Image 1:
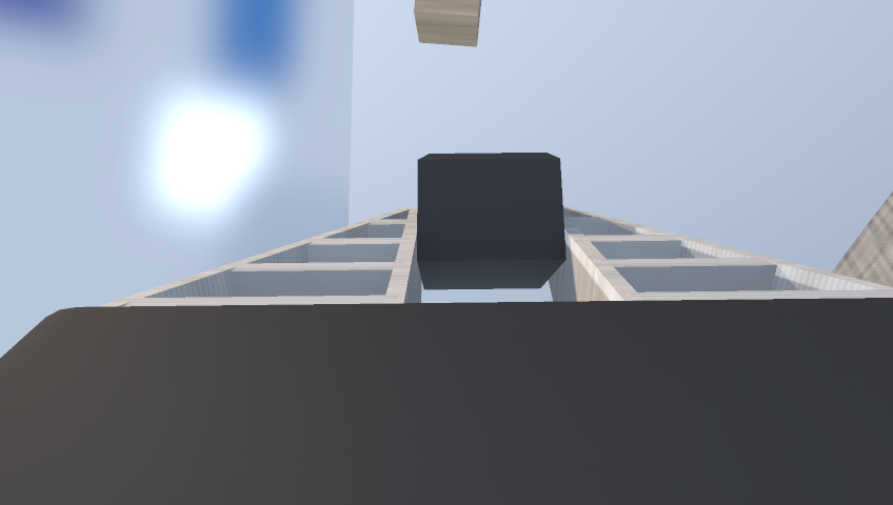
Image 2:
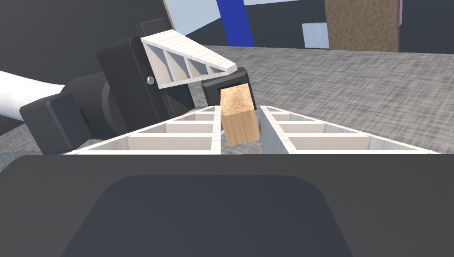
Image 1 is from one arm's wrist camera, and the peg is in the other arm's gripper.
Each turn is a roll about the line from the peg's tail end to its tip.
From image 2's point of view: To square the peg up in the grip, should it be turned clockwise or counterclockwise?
Clockwise
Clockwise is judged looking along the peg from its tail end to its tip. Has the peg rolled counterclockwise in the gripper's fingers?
Yes
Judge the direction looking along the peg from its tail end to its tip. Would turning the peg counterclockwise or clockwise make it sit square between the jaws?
Clockwise
